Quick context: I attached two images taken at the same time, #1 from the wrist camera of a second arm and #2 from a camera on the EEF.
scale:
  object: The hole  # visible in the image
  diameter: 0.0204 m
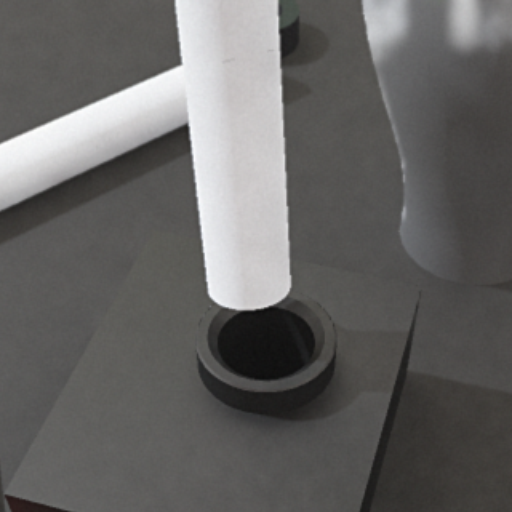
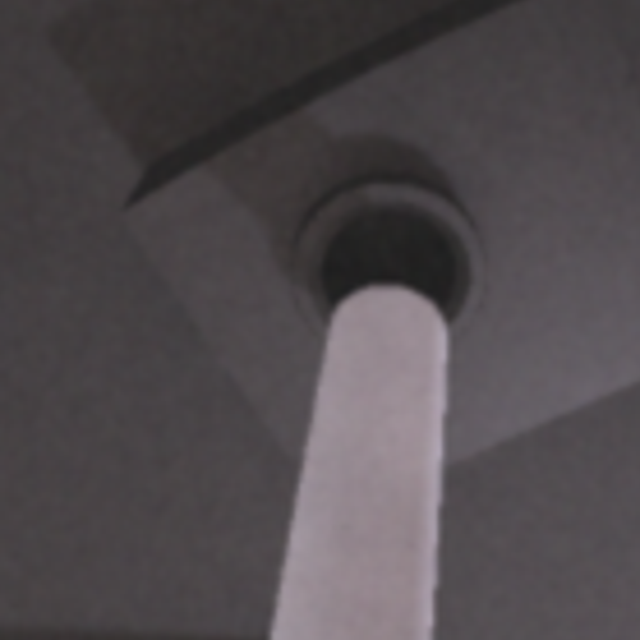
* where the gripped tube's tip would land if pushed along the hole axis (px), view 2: x=384, y=310
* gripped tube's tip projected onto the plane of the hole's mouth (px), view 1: x=250, y=320
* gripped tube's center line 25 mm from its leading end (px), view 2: x=375, y=444
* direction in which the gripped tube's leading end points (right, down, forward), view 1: [0.03, 0.77, 0.63]
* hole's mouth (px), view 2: x=389, y=277
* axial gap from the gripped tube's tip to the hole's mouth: 0.010 m
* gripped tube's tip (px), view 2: x=388, y=335
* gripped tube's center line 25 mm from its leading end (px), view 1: x=240, y=172
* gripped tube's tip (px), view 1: x=249, y=286
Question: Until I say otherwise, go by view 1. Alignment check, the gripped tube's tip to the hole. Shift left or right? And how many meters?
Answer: 0.003 m right
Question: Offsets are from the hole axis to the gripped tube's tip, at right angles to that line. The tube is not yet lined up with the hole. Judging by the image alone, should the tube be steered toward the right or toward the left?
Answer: Toward the right
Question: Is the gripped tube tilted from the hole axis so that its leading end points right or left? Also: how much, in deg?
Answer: 2.5 degrees right
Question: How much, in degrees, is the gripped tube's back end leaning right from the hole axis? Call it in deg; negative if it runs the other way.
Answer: -2.5
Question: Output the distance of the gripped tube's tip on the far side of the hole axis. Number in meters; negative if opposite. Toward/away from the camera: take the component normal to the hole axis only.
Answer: +0.004
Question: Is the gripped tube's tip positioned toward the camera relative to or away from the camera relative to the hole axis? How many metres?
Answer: 0.004 m away
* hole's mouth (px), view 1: x=266, y=335
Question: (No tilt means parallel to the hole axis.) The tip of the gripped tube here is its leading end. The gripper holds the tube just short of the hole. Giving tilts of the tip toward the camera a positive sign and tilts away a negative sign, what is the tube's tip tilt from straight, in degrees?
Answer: +12.1°
